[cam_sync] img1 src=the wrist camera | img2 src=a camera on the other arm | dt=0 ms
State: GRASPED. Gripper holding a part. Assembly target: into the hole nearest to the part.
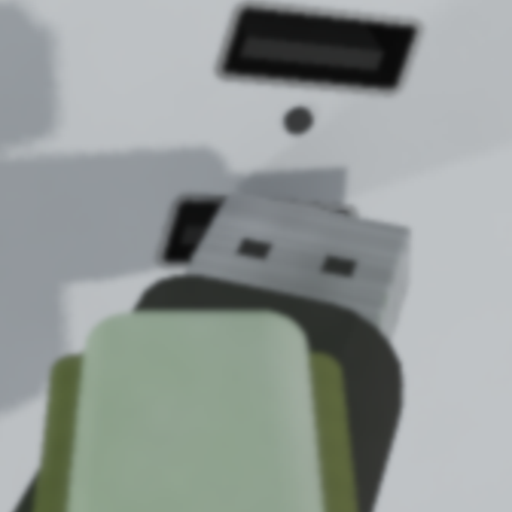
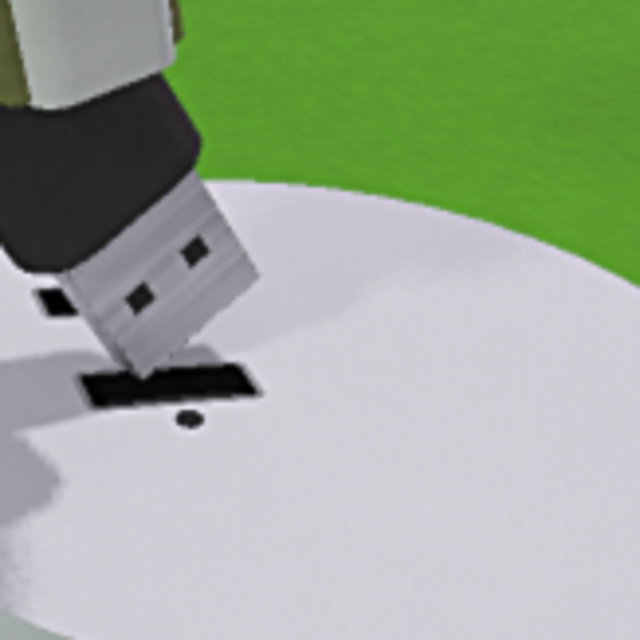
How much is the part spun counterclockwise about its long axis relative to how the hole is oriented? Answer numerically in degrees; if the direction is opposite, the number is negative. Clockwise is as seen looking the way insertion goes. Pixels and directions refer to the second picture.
15.6

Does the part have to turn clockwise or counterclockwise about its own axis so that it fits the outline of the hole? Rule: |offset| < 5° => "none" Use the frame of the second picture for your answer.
Clockwise

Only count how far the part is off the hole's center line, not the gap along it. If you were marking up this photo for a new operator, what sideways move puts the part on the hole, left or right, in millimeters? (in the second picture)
Left, 1.0 mm

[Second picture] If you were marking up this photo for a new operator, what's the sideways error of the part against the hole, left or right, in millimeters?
Right, 1.0 mm

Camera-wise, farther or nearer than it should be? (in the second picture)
Farther

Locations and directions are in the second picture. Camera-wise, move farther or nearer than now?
Nearer

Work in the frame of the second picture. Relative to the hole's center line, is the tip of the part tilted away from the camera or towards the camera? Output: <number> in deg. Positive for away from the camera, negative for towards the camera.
12.9

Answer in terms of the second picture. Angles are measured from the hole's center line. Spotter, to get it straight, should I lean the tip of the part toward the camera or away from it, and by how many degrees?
Toward the camera, 12.9°

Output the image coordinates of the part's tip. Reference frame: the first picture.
(318, 238)

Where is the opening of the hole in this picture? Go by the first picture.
(258, 236)

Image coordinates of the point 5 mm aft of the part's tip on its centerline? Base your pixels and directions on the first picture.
(298, 284)

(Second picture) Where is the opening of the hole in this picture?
(168, 385)

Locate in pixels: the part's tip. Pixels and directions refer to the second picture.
(188, 320)

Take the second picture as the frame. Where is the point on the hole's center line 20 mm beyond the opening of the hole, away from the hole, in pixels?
(190, 133)

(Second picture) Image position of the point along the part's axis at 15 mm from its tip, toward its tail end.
(88, 172)

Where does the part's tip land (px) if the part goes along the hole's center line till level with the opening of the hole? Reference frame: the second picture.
(184, 363)

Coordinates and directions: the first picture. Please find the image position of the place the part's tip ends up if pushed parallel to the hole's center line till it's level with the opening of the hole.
(300, 199)

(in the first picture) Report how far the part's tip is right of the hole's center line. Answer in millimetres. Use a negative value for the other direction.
3.5
